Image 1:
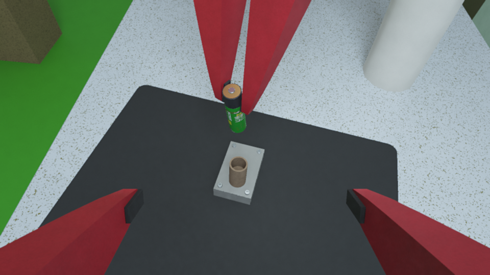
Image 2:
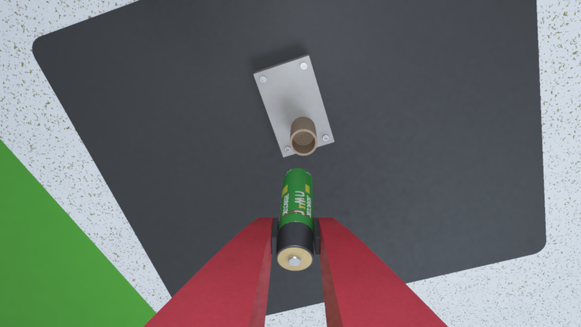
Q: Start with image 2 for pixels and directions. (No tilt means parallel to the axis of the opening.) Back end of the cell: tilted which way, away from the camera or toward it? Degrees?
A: Away from the camera, 12°
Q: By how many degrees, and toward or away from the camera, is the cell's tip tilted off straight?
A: 12 degrees, toward the camera.
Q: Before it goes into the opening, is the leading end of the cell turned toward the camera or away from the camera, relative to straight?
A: toward
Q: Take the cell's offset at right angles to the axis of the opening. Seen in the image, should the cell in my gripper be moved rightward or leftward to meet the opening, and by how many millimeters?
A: Rightward, 3.5 mm
